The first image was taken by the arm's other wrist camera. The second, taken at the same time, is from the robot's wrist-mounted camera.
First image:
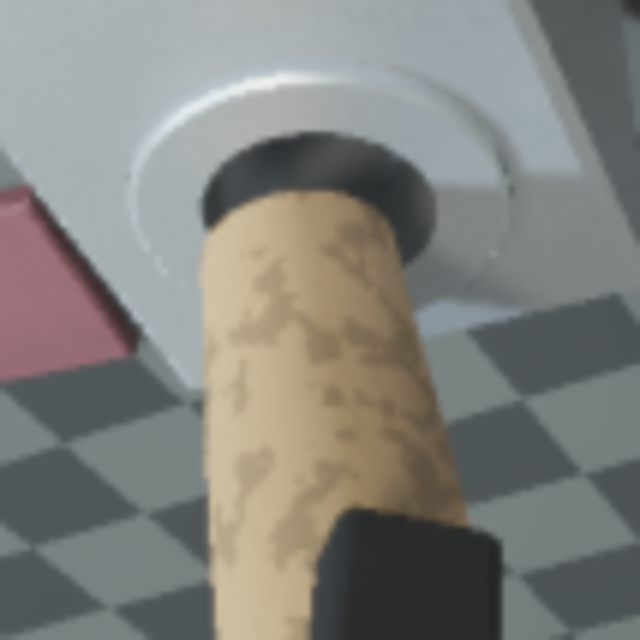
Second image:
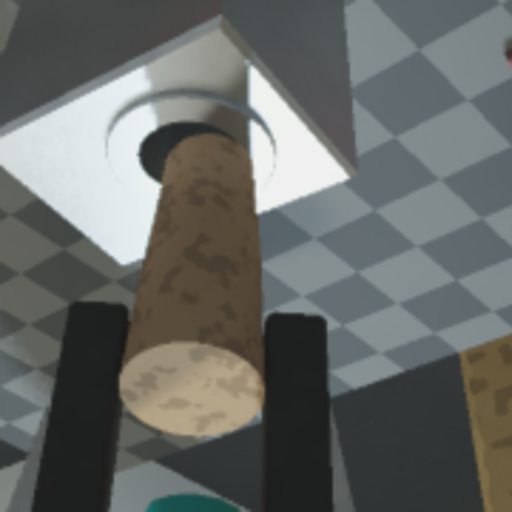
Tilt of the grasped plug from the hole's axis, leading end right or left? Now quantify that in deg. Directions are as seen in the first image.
left, 9°

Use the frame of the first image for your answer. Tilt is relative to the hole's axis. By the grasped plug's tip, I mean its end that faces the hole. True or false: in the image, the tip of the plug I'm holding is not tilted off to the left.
False

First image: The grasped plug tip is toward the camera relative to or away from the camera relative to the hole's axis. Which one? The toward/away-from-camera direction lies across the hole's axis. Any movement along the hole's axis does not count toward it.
away

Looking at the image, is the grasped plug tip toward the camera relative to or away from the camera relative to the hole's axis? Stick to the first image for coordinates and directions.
away

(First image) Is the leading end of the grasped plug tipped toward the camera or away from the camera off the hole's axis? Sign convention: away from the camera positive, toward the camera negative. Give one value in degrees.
-2
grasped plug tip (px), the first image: [297, 253]
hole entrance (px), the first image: [319, 214]
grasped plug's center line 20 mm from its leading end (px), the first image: [334, 498]
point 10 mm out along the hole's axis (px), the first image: [315, 326]
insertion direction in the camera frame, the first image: [0.01, -0.73, 0.68]
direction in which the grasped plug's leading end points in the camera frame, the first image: [-0.14, -0.75, 0.65]
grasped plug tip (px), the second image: [210, 169]
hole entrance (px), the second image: [190, 158]
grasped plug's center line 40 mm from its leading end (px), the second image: [192, 385]
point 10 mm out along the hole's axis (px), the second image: [185, 209]
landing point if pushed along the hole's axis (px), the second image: [210, 163]
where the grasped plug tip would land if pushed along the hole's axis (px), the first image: [298, 240]

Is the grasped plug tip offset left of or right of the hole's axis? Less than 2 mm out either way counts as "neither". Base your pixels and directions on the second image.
right
